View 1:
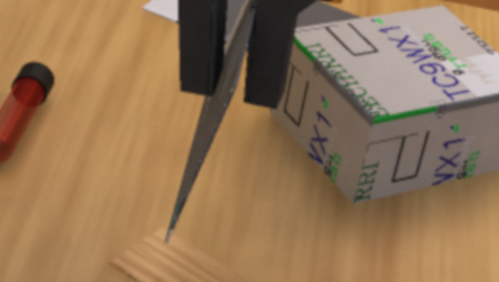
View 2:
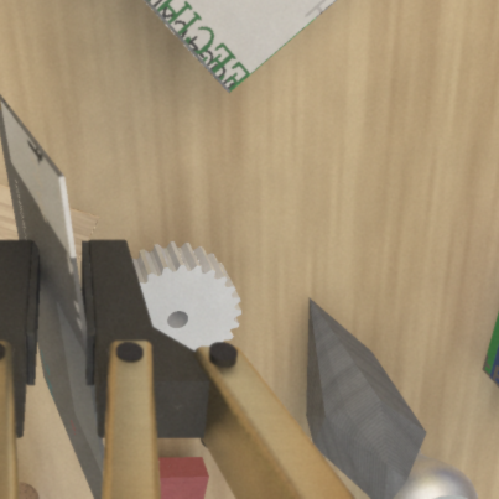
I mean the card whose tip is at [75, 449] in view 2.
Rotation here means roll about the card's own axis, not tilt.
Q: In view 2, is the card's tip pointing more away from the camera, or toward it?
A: Away

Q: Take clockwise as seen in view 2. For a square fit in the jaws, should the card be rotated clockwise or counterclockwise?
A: Clockwise

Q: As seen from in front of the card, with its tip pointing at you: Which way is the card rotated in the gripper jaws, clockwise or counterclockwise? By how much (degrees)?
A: 17.2° clockwise

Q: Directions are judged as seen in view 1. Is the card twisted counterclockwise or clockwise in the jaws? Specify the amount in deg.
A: 17.2° clockwise

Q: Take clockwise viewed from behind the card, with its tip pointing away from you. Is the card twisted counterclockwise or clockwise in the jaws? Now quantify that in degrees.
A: 17.2° counterclockwise
